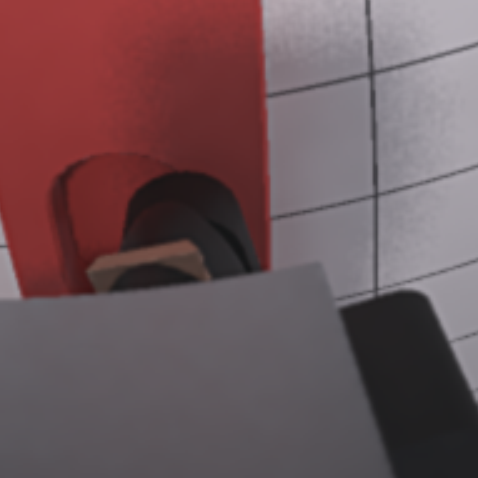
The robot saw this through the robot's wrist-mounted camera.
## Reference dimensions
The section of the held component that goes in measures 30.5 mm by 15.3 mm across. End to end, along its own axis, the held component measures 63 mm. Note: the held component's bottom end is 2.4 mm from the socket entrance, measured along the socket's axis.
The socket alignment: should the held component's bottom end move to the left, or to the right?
left

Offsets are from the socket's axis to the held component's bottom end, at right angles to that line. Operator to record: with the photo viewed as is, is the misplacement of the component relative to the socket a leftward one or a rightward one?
Rightward

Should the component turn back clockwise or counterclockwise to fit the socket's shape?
clockwise

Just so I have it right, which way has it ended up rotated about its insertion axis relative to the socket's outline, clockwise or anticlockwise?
Anticlockwise

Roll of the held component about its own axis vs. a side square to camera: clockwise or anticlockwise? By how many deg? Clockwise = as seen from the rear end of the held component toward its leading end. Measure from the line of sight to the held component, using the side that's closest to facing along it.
anticlockwise, 15°

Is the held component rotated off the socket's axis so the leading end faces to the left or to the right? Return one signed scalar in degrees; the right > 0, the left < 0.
3

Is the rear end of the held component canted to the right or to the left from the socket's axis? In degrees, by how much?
left, 3°

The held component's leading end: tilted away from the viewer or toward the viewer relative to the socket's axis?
away

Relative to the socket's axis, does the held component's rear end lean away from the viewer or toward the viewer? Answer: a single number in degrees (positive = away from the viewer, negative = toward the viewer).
-8

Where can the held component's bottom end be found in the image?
(198, 250)

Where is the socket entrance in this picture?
(125, 243)

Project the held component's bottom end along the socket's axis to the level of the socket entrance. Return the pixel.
(197, 239)
